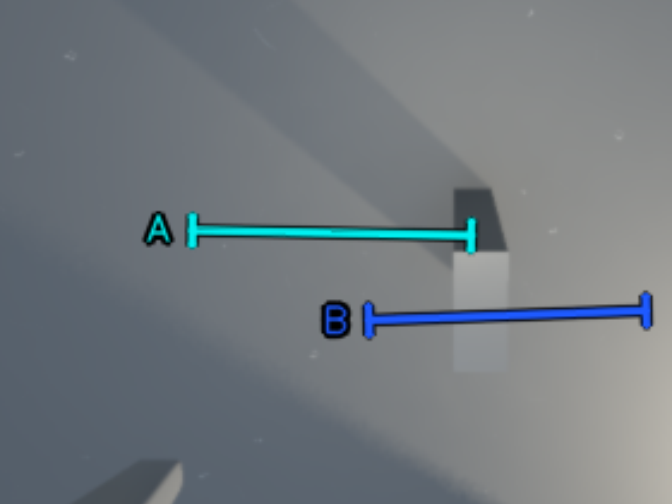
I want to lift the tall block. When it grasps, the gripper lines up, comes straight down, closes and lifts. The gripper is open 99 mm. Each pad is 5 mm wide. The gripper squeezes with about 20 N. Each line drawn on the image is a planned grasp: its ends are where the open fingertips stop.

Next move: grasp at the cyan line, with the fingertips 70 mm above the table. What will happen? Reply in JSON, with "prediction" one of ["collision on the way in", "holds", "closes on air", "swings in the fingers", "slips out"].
{"prediction": "collision on the way in"}
